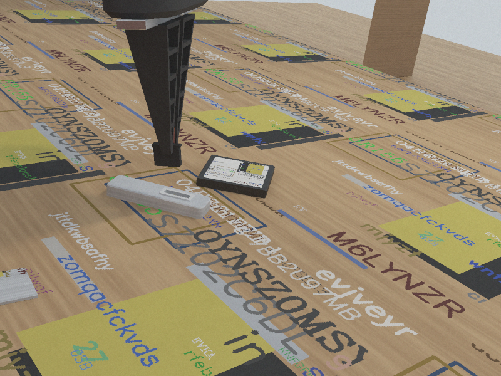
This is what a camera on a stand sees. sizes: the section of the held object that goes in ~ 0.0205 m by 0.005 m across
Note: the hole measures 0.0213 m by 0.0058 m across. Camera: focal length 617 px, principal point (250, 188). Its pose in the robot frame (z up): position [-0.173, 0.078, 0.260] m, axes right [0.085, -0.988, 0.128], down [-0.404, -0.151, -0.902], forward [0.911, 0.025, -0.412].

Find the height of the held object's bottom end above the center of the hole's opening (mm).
24.1 mm
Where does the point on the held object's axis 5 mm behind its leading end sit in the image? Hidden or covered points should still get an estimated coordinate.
(167, 159)
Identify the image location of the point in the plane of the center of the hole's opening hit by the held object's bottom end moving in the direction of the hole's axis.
(165, 193)
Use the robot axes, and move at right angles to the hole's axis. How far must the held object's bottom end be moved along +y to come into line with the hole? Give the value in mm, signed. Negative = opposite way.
-8.7
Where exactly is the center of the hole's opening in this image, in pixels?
(177, 193)
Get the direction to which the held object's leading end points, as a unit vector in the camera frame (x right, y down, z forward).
[0.01, 0.92, 0.39]
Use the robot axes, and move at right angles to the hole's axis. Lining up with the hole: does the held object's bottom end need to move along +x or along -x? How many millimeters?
+x, 1.8 mm
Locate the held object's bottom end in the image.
(168, 165)
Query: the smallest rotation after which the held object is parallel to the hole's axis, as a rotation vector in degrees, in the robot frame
[8, -1, 0]
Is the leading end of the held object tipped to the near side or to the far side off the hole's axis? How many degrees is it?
near side, 2 degrees
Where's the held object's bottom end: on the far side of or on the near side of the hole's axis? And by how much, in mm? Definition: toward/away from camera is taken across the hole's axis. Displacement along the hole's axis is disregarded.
near side, 0.3 mm
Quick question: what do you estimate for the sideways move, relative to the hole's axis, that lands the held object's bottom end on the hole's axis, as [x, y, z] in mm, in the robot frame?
[1.8, -8.7, 0.0]
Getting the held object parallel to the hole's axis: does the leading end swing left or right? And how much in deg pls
left, 8 degrees
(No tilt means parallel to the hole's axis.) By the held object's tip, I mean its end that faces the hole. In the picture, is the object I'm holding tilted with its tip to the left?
No
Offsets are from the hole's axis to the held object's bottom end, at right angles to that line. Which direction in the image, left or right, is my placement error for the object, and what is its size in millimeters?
Left, 8.9 mm
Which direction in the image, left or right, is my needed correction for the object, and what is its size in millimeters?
Right, 8.9 mm
